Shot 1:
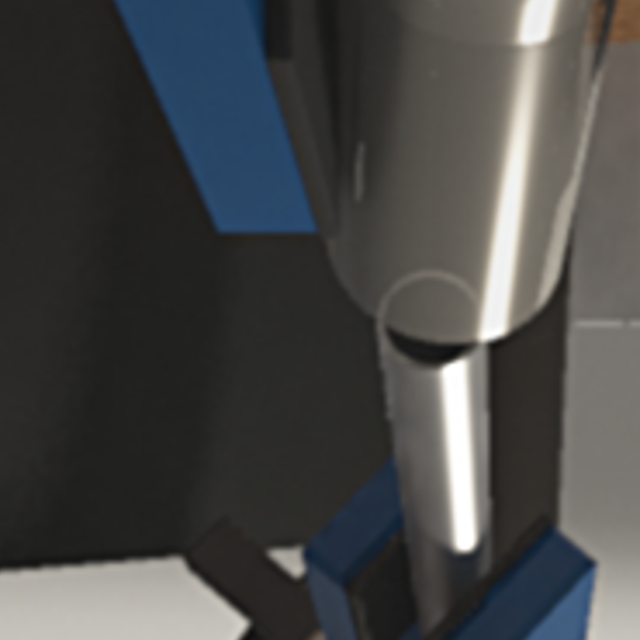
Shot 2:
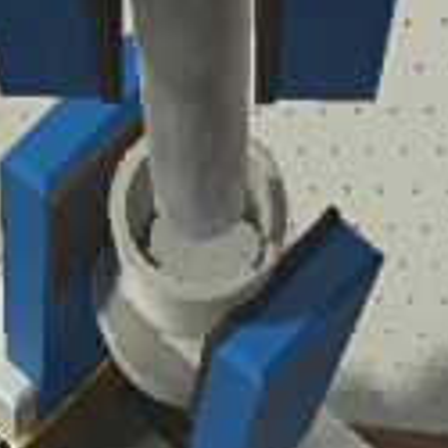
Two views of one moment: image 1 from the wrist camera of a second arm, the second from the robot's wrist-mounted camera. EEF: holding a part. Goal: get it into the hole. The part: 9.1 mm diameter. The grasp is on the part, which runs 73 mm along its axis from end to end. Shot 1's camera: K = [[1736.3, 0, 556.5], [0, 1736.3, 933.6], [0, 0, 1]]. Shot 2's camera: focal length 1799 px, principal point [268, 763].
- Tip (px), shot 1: [431, 320]
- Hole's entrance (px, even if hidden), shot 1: [444, 243]
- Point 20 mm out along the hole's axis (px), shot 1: [428, 386]
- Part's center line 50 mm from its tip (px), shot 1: [449, 551]
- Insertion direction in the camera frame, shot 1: [0.13, -0.27, -0.95]
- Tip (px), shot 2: [199, 196]
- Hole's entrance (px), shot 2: [198, 208]
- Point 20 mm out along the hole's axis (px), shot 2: [198, 167]
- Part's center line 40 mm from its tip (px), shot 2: [192, 16]
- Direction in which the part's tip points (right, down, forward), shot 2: [-0.02, 0.03, 1.00]
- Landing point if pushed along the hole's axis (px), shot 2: [199, 214]
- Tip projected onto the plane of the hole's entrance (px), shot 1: [439, 246]
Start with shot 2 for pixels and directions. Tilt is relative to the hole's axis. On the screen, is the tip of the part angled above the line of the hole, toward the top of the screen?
No
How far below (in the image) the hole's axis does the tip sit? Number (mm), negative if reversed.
0.6
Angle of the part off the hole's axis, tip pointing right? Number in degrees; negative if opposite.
1
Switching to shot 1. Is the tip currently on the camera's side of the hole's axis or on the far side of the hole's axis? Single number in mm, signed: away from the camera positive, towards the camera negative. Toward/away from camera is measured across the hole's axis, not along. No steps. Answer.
-0.4
